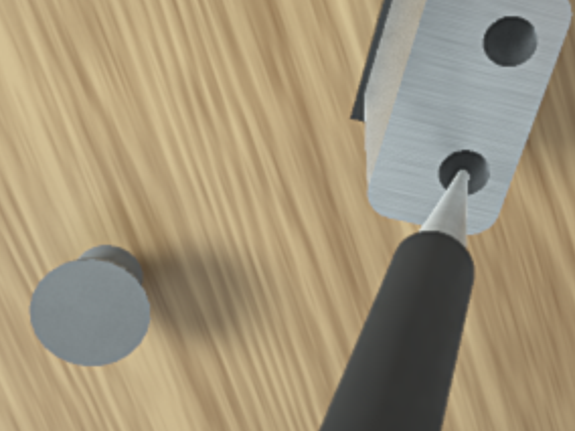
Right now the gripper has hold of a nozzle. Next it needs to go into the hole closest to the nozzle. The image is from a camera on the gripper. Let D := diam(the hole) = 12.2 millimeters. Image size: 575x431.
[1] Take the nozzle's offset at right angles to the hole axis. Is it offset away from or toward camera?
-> Toward
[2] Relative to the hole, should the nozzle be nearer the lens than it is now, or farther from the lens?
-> Farther
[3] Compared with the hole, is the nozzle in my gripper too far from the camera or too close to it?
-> It's too close to the camera.
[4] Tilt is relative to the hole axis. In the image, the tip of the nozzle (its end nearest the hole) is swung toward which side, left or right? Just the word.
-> right
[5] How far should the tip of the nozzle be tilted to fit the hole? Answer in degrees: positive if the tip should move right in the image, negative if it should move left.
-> -11.3°
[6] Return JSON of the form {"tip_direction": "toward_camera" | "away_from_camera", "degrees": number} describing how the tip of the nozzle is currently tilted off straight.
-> {"tip_direction": "away_from_camera", "degrees": 11.6}
